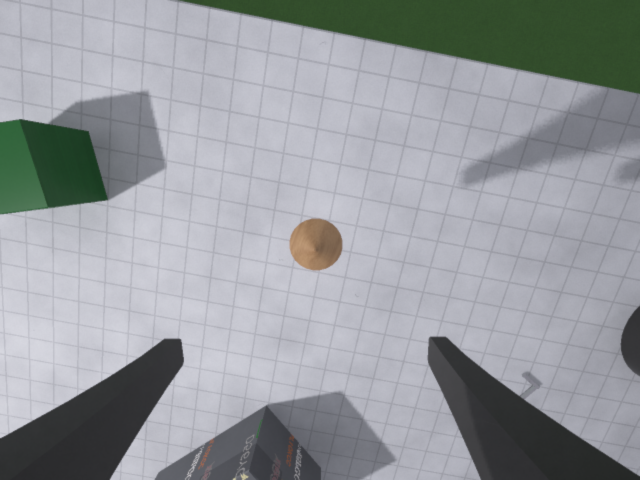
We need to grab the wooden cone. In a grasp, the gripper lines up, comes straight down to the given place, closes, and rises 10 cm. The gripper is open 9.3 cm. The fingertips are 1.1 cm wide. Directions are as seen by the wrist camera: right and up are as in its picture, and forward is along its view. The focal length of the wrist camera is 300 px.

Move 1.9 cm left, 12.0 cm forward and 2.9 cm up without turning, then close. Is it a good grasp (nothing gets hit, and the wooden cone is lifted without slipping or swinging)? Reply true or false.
false

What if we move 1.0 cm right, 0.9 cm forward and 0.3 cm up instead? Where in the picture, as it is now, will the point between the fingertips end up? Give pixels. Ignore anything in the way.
(330, 334)

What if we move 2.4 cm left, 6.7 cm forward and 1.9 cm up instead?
(269, 277)

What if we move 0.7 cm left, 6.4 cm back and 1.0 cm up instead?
(240, 429)

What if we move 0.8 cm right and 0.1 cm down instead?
(325, 352)
